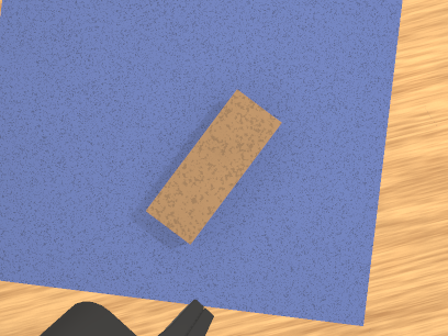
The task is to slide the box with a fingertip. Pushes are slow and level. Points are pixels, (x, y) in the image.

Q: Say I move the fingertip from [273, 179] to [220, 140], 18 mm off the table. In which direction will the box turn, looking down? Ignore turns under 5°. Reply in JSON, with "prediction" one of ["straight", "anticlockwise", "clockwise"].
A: {"prediction": "anticlockwise"}
